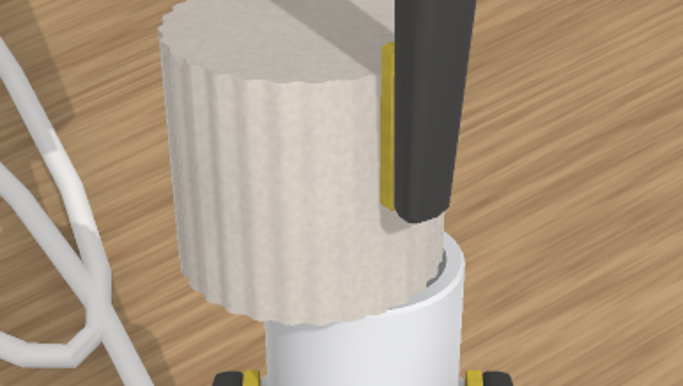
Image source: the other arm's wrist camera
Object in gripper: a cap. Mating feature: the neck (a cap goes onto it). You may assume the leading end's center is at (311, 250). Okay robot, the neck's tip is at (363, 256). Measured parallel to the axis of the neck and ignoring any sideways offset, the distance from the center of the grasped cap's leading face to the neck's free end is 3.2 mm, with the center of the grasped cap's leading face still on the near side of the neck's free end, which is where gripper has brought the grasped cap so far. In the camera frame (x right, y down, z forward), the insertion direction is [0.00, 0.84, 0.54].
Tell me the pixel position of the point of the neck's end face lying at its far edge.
(361, 208)

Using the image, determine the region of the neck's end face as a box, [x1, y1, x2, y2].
[266, 208, 460, 311]

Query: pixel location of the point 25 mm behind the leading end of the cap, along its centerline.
(306, 49)

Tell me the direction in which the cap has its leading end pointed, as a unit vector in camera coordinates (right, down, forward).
[0.00, 0.84, 0.54]

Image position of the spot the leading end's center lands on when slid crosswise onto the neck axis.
(363, 233)

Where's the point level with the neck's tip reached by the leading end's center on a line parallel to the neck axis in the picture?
(311, 273)

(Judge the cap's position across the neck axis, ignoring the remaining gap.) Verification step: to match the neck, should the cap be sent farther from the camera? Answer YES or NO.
YES

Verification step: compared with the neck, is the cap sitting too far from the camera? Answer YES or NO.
NO

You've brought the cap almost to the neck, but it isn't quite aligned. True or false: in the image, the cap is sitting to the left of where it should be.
True

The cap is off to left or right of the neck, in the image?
Left
